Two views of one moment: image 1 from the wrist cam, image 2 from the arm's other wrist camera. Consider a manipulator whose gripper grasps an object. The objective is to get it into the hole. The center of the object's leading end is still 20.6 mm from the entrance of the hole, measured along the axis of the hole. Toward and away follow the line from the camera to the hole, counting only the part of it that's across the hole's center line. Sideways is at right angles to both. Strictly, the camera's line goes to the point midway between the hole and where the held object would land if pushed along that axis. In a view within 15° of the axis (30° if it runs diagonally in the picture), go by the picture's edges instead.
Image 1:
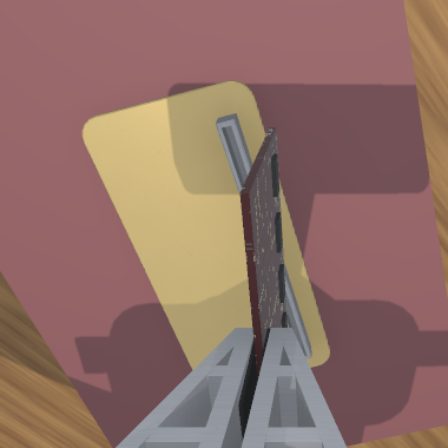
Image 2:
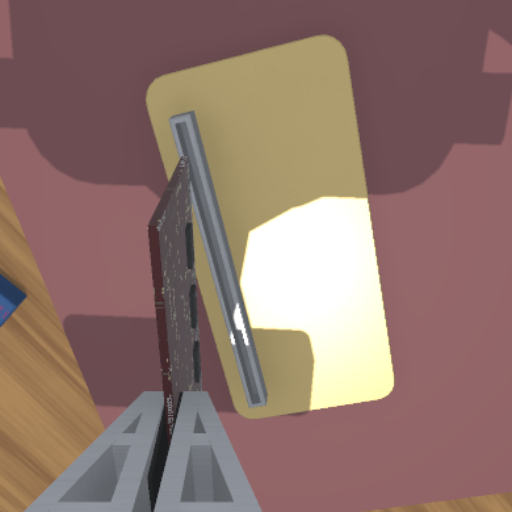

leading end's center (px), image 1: (281, 274)
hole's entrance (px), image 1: (269, 256)
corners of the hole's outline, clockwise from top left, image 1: (222, 130), (232, 127), (306, 354), (298, 356)
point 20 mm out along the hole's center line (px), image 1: (266, 287)
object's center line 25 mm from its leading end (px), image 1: (272, 321)
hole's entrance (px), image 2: (222, 278)
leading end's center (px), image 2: (195, 323)
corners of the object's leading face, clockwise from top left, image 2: (181, 164), (189, 164), (205, 447), (199, 447)
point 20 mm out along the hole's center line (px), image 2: (213, 307)
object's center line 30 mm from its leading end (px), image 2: (182, 386)
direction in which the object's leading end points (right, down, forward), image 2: [0.00, -0.53, 0.85]
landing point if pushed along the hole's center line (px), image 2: (206, 292)
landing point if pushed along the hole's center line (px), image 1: (283, 243)
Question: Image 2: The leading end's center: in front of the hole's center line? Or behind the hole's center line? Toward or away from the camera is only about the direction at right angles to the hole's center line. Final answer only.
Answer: behind
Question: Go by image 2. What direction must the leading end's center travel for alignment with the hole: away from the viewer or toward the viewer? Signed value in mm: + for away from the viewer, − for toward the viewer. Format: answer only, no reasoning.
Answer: -5.6
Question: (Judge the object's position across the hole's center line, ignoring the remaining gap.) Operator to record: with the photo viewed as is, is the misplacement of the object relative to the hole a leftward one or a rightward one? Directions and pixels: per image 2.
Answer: Leftward
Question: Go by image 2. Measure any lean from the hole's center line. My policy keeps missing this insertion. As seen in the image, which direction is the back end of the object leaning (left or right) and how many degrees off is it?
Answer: Right, 4 degrees
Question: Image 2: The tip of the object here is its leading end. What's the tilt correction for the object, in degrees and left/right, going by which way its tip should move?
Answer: 4° right
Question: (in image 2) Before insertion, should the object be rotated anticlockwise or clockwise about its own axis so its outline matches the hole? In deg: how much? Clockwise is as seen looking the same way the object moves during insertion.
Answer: anticlockwise, 13 deg
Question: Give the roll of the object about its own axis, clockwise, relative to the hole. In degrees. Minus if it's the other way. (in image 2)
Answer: 13
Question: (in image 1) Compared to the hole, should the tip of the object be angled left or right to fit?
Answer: Left.
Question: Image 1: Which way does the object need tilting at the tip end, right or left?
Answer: Left
